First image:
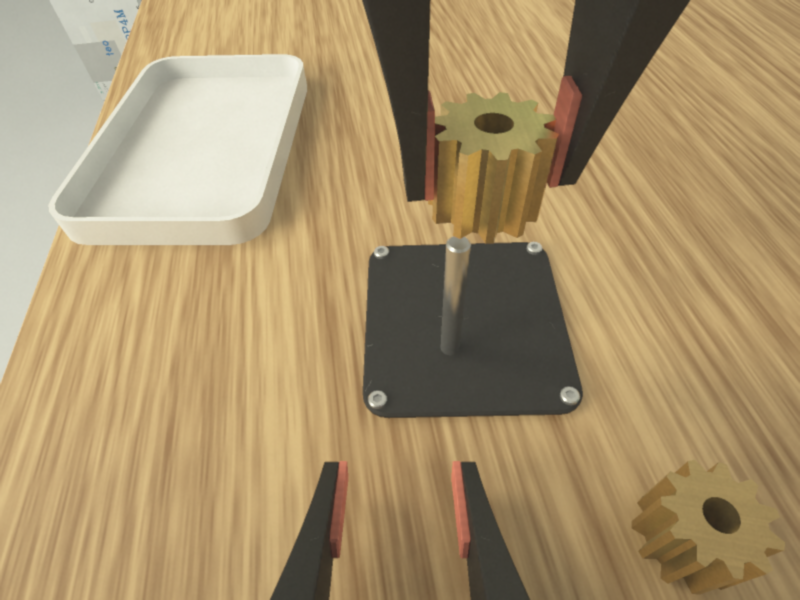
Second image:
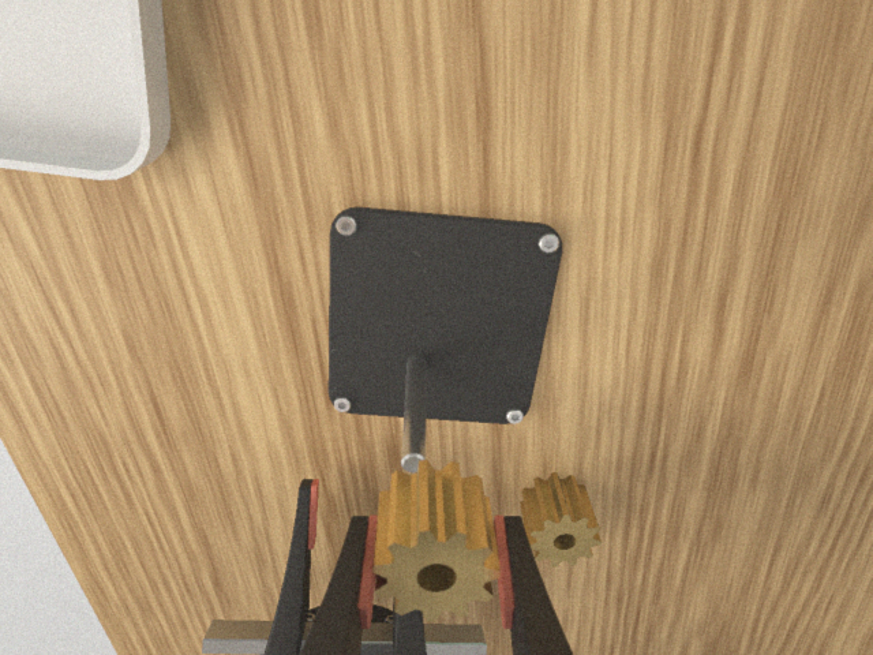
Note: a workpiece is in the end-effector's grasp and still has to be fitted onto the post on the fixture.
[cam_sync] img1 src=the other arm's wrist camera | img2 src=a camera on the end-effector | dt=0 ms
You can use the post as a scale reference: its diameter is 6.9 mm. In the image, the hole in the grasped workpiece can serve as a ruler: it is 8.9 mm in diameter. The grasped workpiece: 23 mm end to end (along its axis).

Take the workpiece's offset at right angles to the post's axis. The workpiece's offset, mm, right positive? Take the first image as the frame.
5.5 mm

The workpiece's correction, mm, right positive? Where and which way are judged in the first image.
-5.5 mm

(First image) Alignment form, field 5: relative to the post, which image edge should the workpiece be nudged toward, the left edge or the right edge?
Left edge

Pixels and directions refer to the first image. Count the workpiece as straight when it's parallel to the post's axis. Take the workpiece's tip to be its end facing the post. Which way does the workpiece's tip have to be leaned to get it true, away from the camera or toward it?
Away

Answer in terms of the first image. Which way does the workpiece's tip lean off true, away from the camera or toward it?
Toward
